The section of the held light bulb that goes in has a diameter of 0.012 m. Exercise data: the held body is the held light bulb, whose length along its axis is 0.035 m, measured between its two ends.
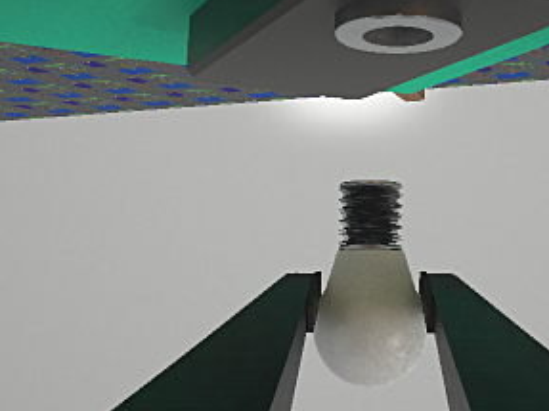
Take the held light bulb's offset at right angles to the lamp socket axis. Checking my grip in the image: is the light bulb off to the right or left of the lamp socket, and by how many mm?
Left, 5 mm
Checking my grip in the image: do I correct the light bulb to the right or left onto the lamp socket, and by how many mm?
Right, 5 mm
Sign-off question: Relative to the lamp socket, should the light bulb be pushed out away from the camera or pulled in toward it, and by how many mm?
In toward the camera, 14 mm
